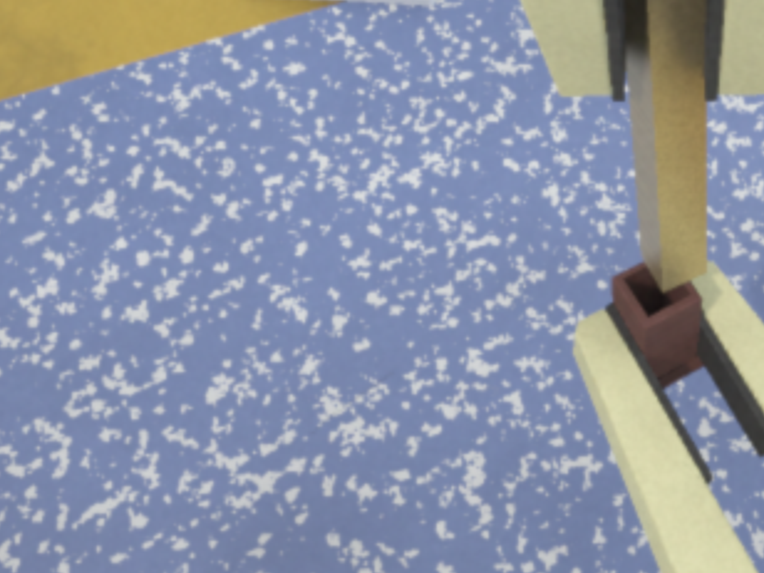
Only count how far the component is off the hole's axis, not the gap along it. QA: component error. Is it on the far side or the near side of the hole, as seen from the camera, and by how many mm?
Far side, 2 mm

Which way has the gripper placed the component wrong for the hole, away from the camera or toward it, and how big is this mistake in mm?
Away from the camera, 2 mm.

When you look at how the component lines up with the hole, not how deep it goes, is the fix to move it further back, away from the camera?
No

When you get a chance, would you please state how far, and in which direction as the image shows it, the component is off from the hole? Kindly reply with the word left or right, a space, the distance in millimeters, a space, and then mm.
right 2 mm

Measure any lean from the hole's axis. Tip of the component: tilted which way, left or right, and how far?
4° to the right

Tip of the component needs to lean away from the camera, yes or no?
Yes

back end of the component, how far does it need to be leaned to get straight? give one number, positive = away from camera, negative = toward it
-6°

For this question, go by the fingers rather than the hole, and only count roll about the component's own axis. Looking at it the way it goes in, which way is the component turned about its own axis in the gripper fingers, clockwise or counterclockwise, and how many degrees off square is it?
26° counterclockwise

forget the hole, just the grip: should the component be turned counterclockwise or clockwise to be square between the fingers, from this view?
clockwise
